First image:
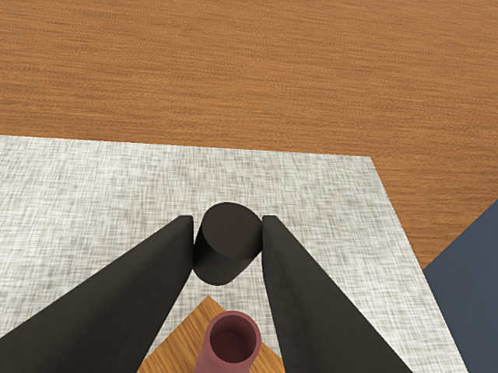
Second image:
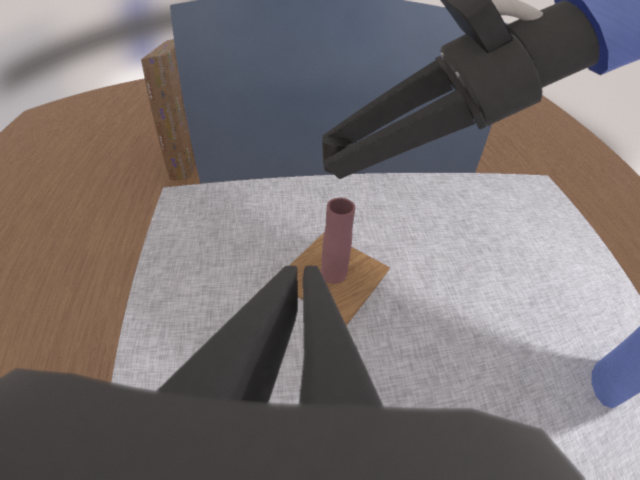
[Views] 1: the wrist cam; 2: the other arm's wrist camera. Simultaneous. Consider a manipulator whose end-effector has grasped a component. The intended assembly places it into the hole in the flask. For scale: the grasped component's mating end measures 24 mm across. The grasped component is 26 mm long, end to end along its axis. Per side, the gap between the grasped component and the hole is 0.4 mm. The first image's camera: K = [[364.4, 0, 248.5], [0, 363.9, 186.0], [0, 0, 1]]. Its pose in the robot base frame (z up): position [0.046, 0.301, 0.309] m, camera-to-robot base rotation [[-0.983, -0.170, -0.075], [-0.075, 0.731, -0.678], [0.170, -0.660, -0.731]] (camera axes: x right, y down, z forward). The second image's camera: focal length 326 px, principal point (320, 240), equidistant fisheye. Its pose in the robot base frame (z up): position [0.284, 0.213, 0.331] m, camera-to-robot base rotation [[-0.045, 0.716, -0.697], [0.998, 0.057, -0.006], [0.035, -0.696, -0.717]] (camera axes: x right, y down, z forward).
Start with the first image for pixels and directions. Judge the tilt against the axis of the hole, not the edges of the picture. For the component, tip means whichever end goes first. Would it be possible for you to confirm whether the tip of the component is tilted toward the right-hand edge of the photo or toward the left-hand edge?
It is tilted toward the left-hand edge.
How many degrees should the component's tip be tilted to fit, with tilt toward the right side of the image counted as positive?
10°
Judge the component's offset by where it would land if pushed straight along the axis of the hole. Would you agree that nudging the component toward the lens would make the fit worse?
No
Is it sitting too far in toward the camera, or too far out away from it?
Too far out away from it
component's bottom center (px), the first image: (215, 262)
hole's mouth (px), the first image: (233, 338)
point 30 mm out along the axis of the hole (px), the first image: (242, 315)
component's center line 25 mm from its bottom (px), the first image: (234, 230)
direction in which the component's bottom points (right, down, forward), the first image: [-0.35, 0.63, 0.70]
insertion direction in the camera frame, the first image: [-0.17, 0.66, 0.73]
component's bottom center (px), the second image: (335, 169)
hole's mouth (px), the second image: (341, 206)
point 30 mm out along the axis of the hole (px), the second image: (343, 182)
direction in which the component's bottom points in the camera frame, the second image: [-0.03, 0.82, 0.58]
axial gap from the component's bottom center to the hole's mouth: 56.5 mm
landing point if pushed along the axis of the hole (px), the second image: (331, 216)
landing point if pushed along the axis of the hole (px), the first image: (204, 316)
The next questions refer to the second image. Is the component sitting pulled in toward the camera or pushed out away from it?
Pulled in toward the camera, 17.2 mm.
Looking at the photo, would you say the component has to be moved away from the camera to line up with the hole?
Yes
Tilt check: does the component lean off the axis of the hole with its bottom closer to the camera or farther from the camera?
closer
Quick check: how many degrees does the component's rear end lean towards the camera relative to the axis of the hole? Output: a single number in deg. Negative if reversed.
-10
